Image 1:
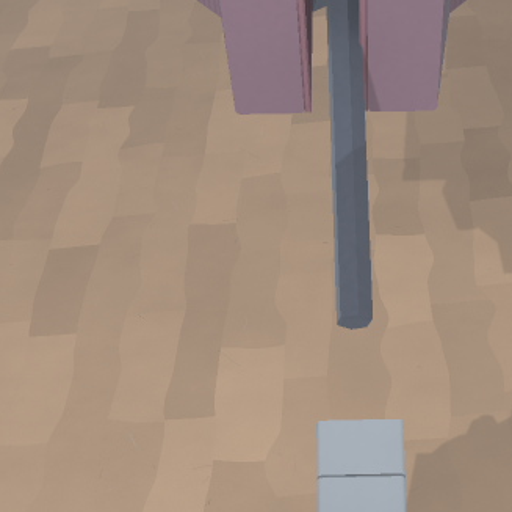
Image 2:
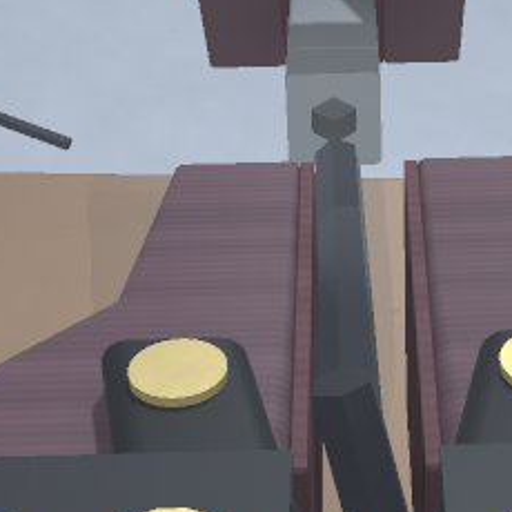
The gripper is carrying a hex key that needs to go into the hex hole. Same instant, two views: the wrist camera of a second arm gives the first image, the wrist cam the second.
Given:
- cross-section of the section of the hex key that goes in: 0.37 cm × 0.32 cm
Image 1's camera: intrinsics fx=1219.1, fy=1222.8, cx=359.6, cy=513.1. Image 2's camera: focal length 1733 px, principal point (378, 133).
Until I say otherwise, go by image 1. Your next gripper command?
Swing the hex key's rear end 10° to the far side, pivoting on its tip. Roll it 12° clockwise, as seen from its rear end. Move the hex key 1.9 mm to the far side. Then guide it straight in.
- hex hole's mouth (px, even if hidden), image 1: (360, 440)
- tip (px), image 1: (354, 323)
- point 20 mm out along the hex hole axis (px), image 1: (356, 260)
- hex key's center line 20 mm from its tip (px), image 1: (348, 134)
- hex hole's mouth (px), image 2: (334, 120)
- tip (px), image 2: (337, 159)
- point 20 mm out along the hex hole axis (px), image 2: (334, 233)
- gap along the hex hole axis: 11.5 mm
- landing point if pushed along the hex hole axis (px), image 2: (336, 99)
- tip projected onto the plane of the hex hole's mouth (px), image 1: (357, 431)

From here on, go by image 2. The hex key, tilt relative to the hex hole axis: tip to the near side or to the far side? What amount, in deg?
10° to the far side

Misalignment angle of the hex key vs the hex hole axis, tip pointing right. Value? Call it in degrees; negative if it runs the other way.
-1
